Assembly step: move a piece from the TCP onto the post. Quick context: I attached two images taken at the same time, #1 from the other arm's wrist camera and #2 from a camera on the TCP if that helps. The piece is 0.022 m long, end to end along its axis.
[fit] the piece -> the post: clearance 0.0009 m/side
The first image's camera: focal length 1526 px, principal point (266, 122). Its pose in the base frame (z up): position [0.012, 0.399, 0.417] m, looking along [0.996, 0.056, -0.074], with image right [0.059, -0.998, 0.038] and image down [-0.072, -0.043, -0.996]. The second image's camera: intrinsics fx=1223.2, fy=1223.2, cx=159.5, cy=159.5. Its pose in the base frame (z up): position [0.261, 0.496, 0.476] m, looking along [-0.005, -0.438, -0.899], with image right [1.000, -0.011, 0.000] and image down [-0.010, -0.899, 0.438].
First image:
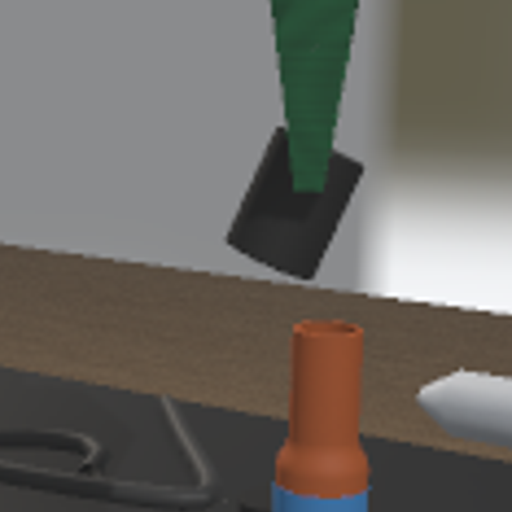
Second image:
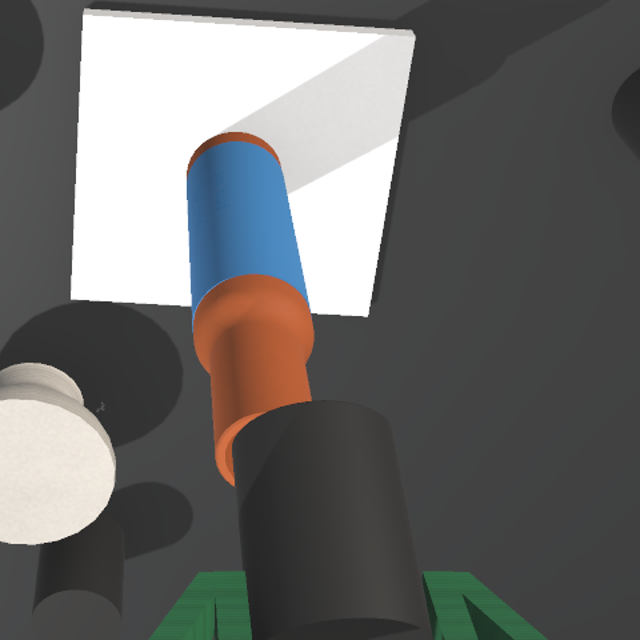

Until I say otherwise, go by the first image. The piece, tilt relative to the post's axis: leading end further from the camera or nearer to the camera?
nearer
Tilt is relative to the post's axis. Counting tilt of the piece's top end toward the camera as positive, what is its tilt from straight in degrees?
-1.7°
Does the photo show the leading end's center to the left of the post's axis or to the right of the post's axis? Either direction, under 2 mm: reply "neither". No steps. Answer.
left
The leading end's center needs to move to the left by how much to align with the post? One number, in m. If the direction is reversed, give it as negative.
-0.0108
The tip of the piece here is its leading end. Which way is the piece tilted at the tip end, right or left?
Left
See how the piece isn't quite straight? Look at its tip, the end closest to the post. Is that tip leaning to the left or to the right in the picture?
Left
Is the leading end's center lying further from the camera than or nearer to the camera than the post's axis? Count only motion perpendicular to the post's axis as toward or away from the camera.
further
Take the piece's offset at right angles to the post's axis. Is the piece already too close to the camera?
No
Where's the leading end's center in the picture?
(268, 260)
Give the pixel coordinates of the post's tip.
(328, 328)
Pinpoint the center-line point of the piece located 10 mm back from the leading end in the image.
(292, 208)
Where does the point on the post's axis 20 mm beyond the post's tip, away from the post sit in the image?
(332, 213)
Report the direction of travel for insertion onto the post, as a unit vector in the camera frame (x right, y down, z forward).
[-0.04, 1.00, 0.07]
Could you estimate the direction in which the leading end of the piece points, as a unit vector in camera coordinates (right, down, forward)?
[-0.42, 0.91, 0.05]
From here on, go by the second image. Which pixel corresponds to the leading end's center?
(312, 440)
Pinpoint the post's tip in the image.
(268, 455)
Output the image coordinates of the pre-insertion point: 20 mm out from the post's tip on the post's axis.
(283, 584)
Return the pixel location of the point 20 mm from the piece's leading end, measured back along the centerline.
(339, 631)
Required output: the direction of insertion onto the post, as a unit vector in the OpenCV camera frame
[0.00, -0.44, 0.90]
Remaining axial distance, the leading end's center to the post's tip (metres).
0.0108 m
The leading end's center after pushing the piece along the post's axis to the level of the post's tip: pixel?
(301, 379)
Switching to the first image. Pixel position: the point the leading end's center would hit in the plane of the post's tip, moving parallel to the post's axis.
(266, 321)
